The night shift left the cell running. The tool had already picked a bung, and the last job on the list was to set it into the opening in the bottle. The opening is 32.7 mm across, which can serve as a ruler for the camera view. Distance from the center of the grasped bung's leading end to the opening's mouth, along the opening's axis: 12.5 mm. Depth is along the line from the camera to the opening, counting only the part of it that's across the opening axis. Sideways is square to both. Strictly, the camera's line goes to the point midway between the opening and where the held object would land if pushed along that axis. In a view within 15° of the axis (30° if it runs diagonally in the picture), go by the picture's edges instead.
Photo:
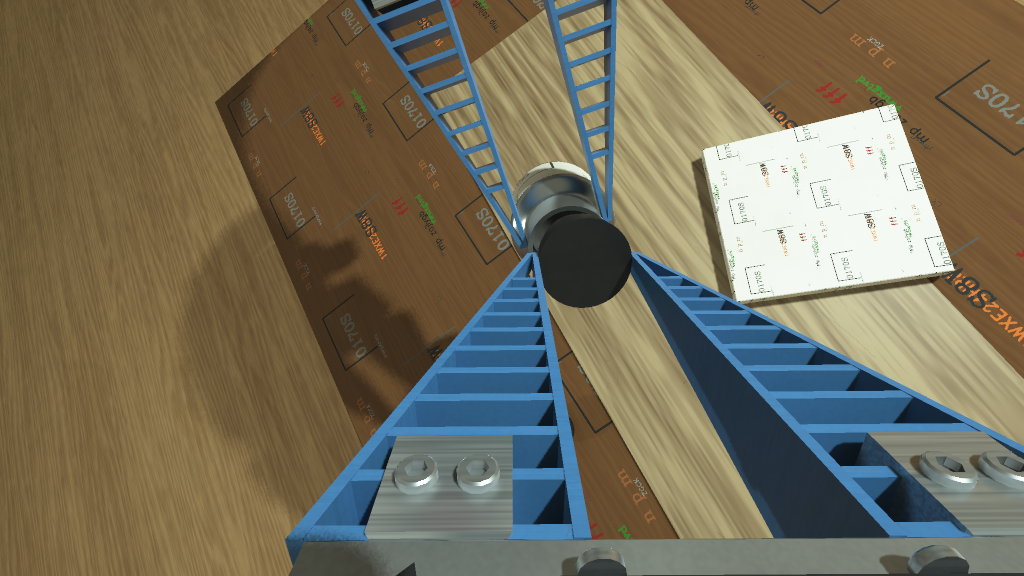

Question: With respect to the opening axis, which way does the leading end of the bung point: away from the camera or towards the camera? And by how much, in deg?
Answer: away, 1 deg
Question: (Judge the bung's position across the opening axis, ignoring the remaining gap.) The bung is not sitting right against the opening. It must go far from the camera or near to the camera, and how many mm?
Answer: Far from the camera, by 4.0 mm.
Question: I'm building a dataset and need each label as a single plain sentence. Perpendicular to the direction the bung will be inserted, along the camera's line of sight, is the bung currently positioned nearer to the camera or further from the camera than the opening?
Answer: It is positioned nearer to the camera.
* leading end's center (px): [574, 246]
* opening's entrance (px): [570, 247]
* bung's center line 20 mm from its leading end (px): [583, 261]
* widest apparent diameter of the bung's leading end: 66 px
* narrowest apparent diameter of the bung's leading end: 62 px
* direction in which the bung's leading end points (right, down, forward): [-0.04, -0.37, 0.93]
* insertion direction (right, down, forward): [0.00, -0.39, 0.92]
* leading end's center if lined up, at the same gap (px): [573, 256]
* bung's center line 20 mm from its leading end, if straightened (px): [581, 263]
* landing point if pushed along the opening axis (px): [570, 237]
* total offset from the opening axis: 4.4 mm
